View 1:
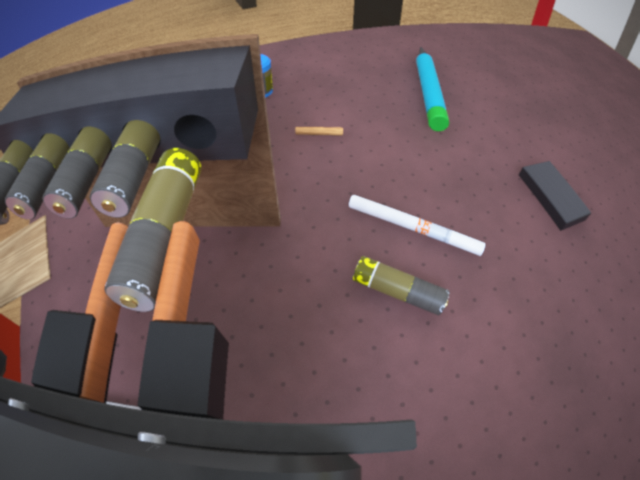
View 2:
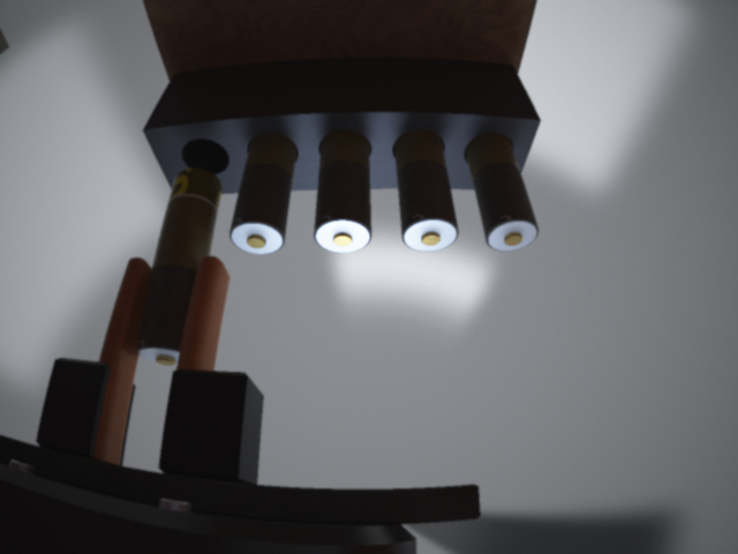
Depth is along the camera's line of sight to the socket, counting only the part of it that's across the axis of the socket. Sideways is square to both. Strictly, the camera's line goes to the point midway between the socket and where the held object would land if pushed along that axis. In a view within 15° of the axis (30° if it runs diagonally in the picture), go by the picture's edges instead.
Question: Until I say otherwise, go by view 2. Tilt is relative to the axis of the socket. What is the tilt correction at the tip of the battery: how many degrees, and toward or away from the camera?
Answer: 2° away from the camera
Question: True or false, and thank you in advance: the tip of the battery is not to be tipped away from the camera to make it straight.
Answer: False
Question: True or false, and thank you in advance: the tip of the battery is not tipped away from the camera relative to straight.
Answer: True
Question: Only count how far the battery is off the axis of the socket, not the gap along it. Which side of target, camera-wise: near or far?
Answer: Near.
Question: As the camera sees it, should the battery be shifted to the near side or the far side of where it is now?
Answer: the far side
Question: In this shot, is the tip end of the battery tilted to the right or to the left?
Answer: It's tilted to the left.
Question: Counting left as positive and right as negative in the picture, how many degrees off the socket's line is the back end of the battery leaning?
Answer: -3°
